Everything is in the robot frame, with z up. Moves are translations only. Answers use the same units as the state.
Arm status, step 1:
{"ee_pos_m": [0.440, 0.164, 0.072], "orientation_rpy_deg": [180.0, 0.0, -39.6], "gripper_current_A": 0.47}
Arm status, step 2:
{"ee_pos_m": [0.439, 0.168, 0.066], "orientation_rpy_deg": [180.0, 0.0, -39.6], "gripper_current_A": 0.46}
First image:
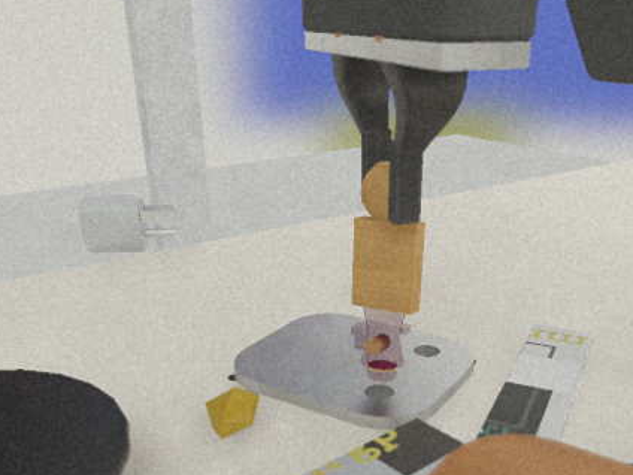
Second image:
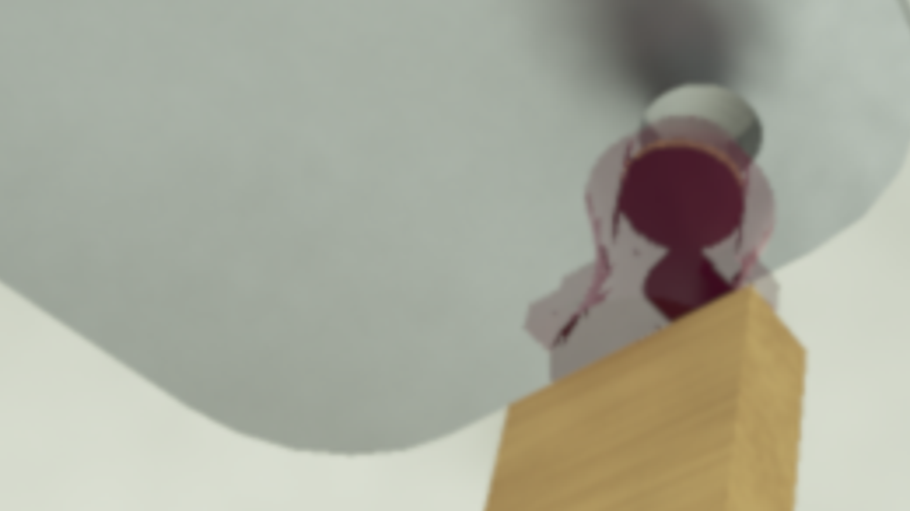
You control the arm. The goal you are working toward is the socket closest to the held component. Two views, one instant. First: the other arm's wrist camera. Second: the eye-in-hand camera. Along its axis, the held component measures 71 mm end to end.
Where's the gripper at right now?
[0.439, 0.168, 0.066]
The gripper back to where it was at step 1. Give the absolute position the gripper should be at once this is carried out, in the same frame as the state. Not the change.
[0.440, 0.164, 0.072]
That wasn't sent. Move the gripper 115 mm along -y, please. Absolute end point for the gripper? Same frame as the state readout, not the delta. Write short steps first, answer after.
Now at [0.439, 0.168, 0.066]
Move by [0.000, -0.115, 0.000]
x: 0.439 + 0.000 = 0.439
y: 0.168 - 0.115 = 0.053
z: 0.066 + 0.000 = 0.066
Answer: [0.439, 0.053, 0.066]
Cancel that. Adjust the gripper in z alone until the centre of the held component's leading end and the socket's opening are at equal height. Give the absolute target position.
[0.439, 0.168, 0.061]
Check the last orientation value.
[180.0, 0.0, -39.6]
